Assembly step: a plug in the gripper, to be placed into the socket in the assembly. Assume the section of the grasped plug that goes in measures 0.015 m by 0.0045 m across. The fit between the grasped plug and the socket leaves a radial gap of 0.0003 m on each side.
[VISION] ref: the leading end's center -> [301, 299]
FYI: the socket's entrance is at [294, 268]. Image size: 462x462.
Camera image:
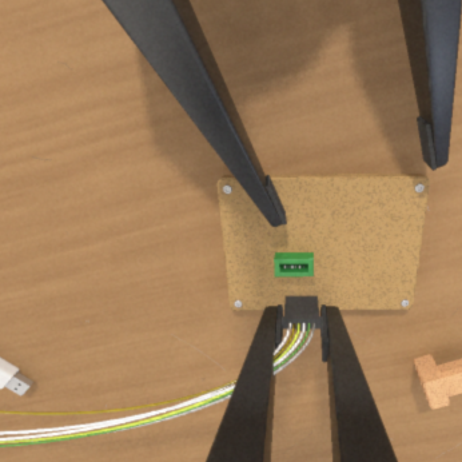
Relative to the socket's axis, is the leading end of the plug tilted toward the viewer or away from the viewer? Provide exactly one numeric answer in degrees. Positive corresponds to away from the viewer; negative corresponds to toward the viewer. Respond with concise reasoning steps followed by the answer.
Leading end at [301, 299]
10 mm back along its center line: [301, 311]
If it were straight, that would be at [301, 310]
The difference has a component of 0.4 px away from the viewer
At about 1.94 px/mm, that's 0.4 / 1.94 = 0.2 mm
Its rear end leans asin(0.2 / 10) = 1° that way, so its leading end points toward the viewer
Answer: -1
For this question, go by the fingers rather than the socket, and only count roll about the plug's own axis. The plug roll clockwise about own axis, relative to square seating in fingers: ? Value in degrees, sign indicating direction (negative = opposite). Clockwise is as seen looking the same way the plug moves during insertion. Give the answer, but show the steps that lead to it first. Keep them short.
Across its leading end, its midline runs from [285, 299] to [317, 299]
Square in the fingers, that would run from [285, 299] to [317, 299]
So it's rolled about 0°
Answer: 0
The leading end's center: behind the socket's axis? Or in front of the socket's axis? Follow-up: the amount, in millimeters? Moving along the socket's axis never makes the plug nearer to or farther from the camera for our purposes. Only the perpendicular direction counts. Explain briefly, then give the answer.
Leading end at [301, 299], socket at [294, 268]
Gap along the axis ≈ 28.4 mm
Pushed straight in, it lands at [301, 272]
Its miss has a component of 4.4 px away from the viewer
Scale that way ≈ 1.69 px/mm
Offset = 4.4 / 1.69 = 2.6 mm
Answer: behind, 2.6 mm
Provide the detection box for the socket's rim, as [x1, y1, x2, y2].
[279, 263, 308, 272]
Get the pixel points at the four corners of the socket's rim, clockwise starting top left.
[279, 264], [308, 263], [308, 272], [279, 272]
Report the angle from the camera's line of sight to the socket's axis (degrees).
25°
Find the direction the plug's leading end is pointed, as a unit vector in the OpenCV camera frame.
[-0.01, -0.44, 0.90]
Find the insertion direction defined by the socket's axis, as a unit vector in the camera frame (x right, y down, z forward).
[0.00, -0.42, 0.91]
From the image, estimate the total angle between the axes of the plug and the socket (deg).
1°
